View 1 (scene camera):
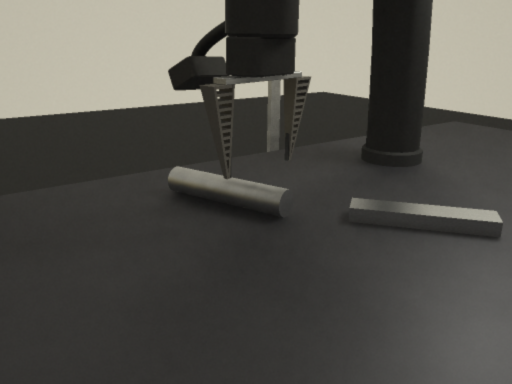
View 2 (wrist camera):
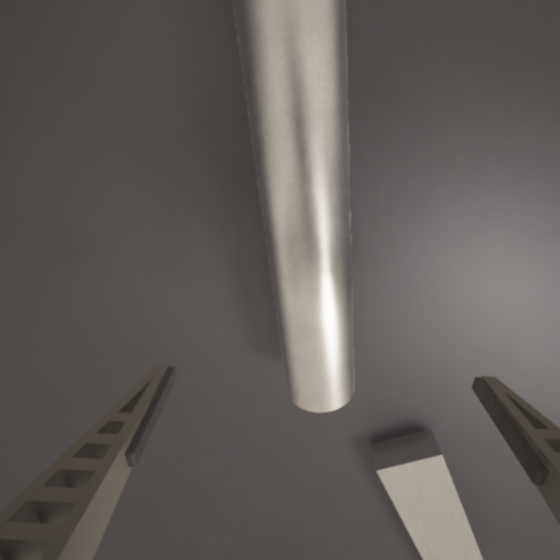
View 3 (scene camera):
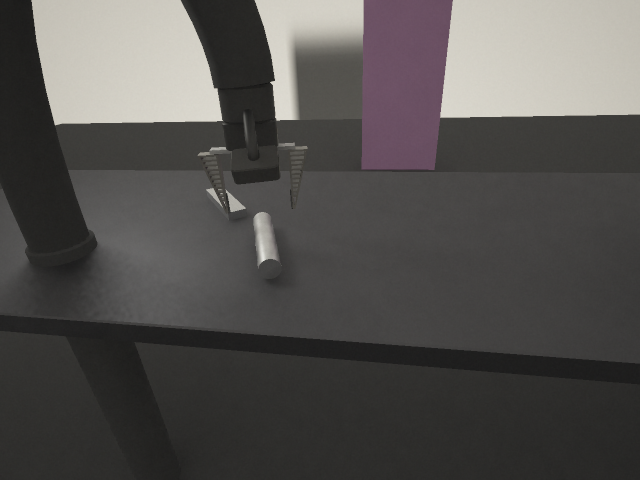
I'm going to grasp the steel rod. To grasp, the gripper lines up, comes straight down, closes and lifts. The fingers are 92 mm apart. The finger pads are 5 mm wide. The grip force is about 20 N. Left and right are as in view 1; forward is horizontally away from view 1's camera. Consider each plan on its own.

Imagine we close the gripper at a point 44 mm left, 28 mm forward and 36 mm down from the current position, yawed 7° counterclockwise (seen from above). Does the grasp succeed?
Yes.

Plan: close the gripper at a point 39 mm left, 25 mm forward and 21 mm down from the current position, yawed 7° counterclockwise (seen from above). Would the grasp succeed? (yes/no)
no

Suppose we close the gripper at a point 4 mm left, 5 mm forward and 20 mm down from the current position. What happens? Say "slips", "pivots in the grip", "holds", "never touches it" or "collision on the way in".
slips

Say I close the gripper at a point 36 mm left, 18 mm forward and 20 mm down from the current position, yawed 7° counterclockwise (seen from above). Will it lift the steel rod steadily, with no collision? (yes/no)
no

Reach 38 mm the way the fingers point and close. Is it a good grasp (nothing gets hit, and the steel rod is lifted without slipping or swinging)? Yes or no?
No

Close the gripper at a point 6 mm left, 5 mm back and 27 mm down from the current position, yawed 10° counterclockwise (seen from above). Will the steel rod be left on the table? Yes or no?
Yes
